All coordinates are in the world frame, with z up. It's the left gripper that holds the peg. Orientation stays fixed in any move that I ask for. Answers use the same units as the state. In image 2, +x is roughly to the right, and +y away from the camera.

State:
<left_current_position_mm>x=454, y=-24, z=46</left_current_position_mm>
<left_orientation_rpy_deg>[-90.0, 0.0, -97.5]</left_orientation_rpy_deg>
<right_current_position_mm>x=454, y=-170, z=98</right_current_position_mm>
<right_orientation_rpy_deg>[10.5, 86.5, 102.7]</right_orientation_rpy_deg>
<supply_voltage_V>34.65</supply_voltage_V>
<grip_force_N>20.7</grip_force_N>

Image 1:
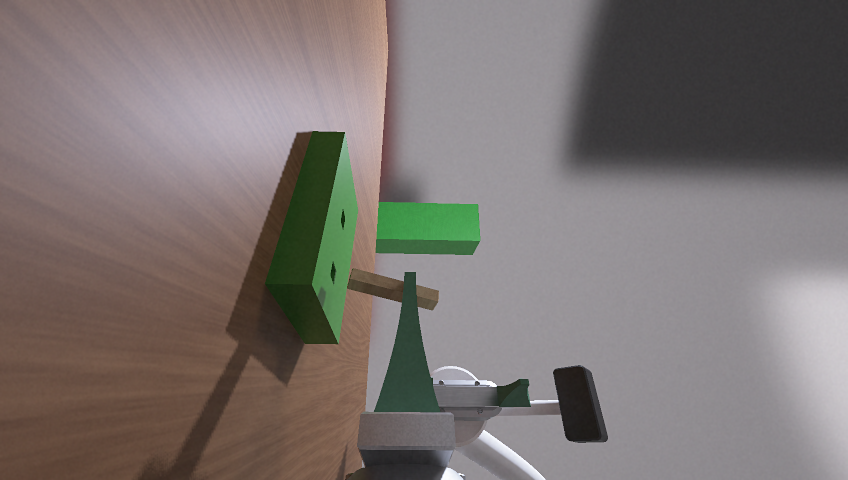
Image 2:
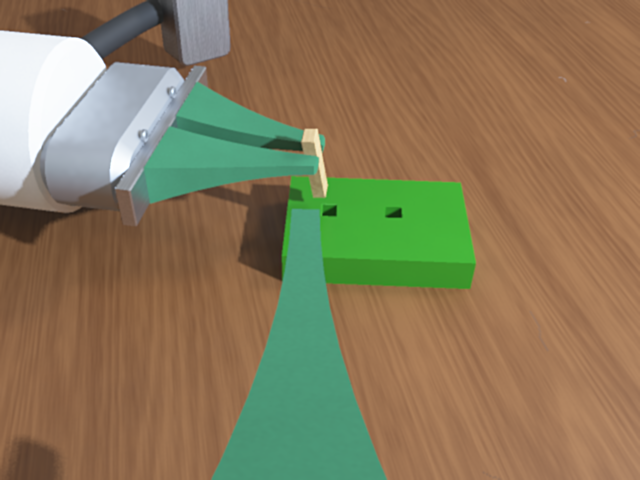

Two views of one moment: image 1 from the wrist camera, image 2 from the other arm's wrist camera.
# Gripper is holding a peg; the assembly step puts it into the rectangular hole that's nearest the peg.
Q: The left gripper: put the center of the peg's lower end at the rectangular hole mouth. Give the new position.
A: x=458, y=-27, z=39
